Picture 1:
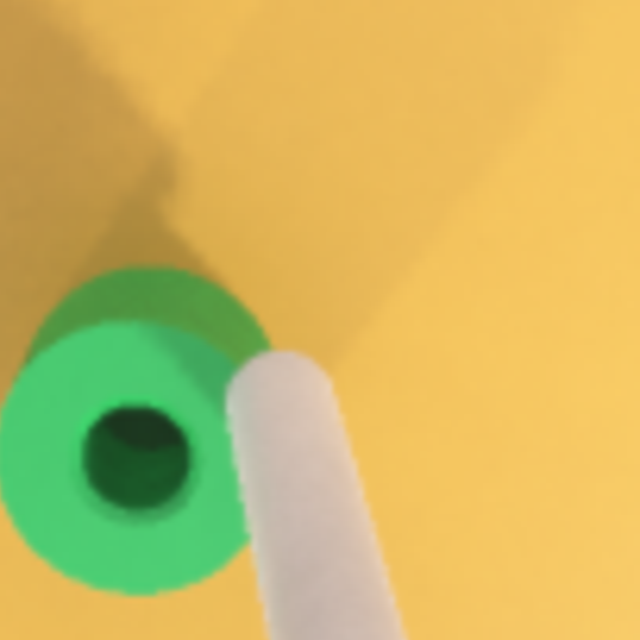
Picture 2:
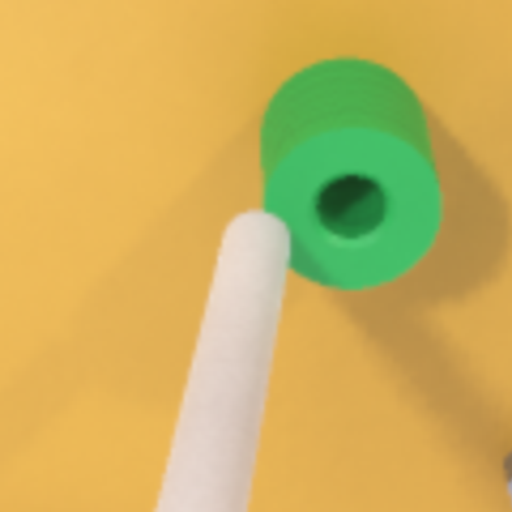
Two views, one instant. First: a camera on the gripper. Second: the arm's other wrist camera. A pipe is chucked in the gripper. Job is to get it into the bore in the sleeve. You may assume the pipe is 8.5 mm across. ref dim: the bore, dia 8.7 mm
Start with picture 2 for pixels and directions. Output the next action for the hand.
Swing the pipe's rear end 4.6° to the right and 4.9° away from the viewer, pivoting on its leading end. Move the pipe 12 mm to the right and 3 mm toward the viewer. Then slide it straight in.
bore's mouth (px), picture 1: (135, 460)
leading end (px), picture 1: (280, 403)
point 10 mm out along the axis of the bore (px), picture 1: (126, 493)
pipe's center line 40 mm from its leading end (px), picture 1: (324, 586)
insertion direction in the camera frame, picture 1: [-0.05, -0.33, 0.94]
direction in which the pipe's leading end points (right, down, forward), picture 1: [-0.14, -0.39, 0.91]
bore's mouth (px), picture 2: (352, 210)
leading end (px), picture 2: (257, 242)
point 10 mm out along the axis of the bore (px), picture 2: (356, 247)
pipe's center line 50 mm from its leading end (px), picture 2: (219, 426)
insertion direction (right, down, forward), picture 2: [0.02, -0.48, 0.88]
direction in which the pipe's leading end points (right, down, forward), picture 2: [0.11, -0.41, 0.91]
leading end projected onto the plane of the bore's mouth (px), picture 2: (257, 240)
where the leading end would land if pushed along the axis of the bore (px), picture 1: (280, 401)
